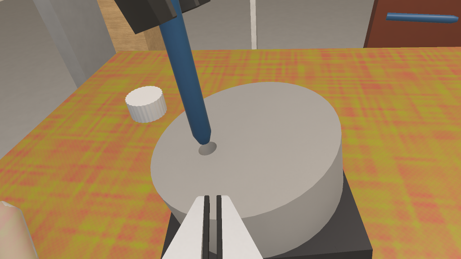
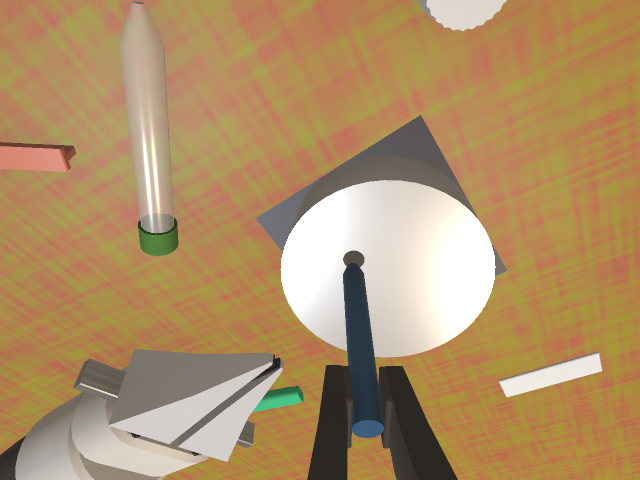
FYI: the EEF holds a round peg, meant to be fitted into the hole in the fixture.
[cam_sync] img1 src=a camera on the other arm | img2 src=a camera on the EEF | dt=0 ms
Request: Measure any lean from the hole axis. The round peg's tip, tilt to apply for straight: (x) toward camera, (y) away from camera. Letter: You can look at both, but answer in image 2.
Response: y
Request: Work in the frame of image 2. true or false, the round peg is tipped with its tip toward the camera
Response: true
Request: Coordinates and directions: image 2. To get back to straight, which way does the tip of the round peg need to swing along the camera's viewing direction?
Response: Away from the camera
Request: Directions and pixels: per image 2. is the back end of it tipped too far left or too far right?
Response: right
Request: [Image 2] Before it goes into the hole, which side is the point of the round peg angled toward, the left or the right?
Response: It's angled toward the left.
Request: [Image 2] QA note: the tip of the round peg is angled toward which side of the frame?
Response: Left
